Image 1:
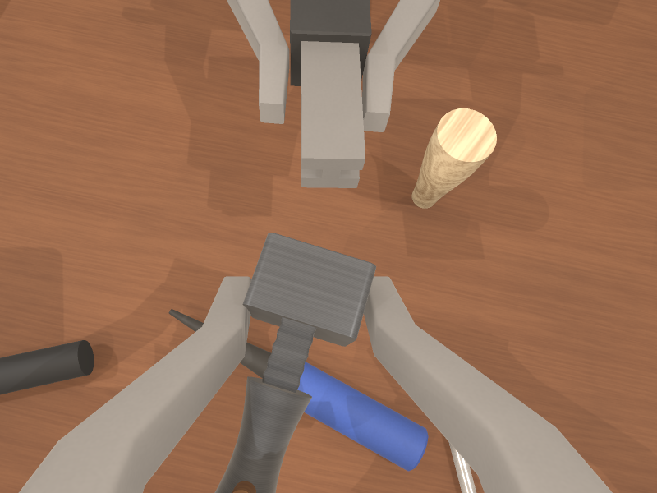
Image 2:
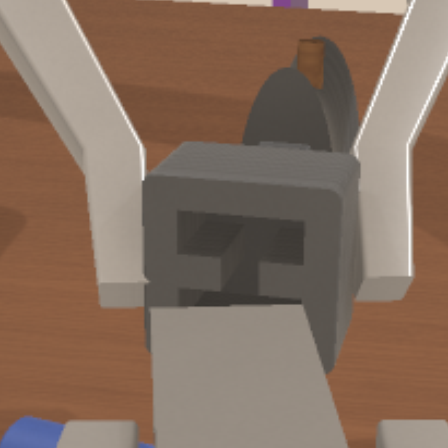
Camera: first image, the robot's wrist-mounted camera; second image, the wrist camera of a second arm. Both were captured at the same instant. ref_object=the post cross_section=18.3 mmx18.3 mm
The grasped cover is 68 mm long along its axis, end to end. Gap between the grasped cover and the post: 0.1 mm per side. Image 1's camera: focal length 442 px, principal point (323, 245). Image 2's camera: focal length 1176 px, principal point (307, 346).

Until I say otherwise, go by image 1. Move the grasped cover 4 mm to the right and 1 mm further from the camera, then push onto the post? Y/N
No. Tilt the grasped cover's tail end 18° to the right, pivoting on its leading end. Then make that move, and slide it straight on.
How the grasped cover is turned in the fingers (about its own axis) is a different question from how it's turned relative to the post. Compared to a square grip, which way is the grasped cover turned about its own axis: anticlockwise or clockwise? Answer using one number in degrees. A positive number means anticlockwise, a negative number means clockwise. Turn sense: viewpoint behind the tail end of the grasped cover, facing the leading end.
0
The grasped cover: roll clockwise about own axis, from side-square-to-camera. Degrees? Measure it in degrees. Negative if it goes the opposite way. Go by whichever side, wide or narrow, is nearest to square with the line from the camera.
-1
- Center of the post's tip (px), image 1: (331, 174)
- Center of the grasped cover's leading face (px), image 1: (319, 261)
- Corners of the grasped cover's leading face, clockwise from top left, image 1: (267, 230), (378, 264), (361, 286), (273, 259)
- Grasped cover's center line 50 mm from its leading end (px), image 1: (261, 446)
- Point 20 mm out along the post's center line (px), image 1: (332, 235)
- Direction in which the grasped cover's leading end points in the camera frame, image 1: [0.29, -0.91, 0.29]
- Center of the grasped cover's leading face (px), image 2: (239, 276)
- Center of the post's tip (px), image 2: (226, 373)
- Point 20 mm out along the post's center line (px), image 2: (215, 305)
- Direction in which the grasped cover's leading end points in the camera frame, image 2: [-0.17, 0.39, -0.90]
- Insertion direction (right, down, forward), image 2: [0.14, 0.45, -0.88]
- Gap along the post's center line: 28 mm
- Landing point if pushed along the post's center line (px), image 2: (259, 367)
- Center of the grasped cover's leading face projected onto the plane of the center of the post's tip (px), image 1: (318, 172)
